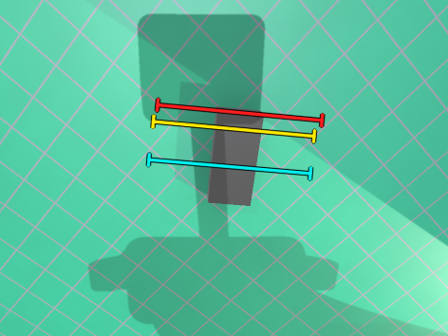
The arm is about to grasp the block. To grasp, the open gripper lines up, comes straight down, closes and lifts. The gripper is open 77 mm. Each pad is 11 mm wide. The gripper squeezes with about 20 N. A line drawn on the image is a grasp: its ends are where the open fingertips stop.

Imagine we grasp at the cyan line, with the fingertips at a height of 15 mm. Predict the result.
The fingers miss it, and close on air.
